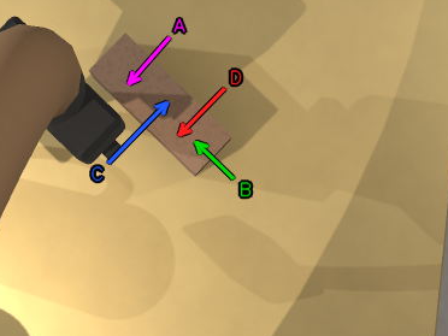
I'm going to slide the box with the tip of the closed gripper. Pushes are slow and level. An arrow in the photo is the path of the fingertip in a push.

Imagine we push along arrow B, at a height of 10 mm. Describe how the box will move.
It slides along with almost no turn.
